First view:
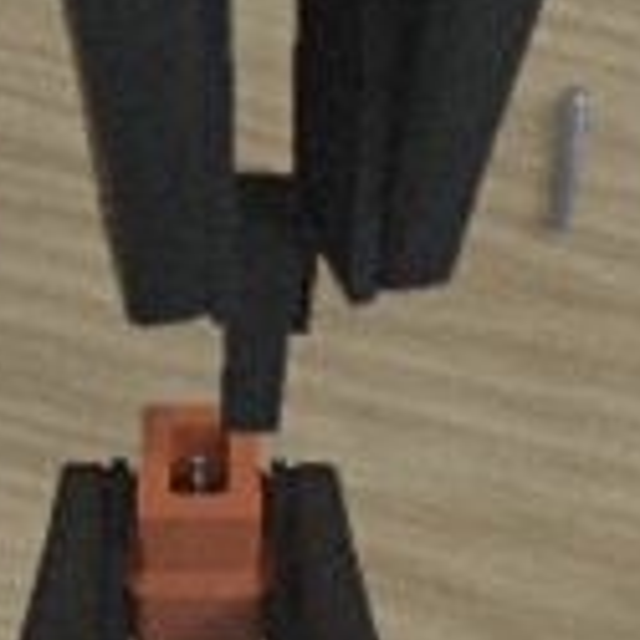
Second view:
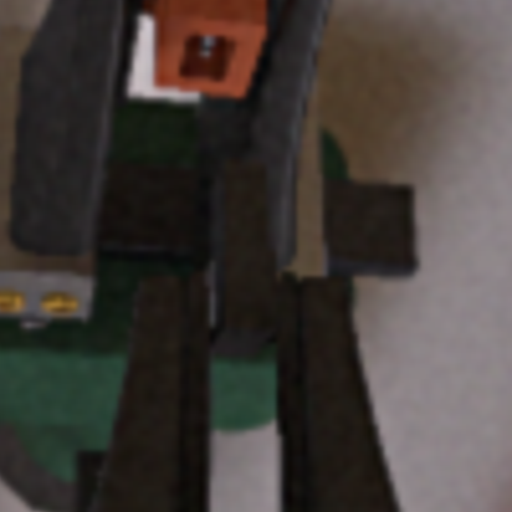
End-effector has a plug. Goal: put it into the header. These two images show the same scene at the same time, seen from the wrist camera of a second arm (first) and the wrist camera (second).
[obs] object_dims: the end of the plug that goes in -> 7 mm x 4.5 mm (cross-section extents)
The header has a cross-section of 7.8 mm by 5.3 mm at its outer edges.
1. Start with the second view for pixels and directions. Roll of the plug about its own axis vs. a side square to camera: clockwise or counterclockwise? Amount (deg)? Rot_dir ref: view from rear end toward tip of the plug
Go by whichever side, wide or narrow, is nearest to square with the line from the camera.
Hard to tell from this view: somewhere between 29 degrees clockwise and 2 degrees counterclockwise. I'd look again from closer, or from another side.
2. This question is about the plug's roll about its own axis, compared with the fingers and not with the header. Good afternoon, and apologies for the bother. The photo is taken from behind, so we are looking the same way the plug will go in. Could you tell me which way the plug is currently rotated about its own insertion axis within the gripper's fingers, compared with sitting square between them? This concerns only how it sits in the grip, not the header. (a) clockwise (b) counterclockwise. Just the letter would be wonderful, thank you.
a
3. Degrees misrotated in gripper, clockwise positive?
+14°
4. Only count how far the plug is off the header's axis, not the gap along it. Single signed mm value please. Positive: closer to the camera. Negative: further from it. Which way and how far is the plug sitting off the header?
-4.1
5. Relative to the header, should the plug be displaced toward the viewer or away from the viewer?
Toward the viewer
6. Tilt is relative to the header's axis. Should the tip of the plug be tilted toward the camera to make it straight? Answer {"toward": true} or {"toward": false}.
{"toward": false}
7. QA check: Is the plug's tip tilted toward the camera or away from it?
The tip is tilted 3° toward the camera.
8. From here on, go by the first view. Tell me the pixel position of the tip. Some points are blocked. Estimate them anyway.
(250, 399)
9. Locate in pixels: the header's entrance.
(199, 458)
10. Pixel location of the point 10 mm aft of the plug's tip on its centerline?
(256, 310)
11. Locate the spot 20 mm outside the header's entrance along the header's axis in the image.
(199, 289)
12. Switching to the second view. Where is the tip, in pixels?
(239, 174)
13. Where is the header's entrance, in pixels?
(207, 58)
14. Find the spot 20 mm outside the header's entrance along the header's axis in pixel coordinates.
(207, 227)
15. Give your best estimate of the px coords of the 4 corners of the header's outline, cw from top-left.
(187, 33), (238, 38), (225, 81), (177, 77)
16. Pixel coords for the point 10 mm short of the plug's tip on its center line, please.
(239, 262)
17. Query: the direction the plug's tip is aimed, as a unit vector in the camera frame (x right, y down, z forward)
[0.00, -0.94, 0.34]
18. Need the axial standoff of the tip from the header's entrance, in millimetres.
11.7
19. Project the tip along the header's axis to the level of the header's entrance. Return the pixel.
(237, 80)
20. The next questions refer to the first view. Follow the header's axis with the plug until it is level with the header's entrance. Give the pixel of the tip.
(245, 490)
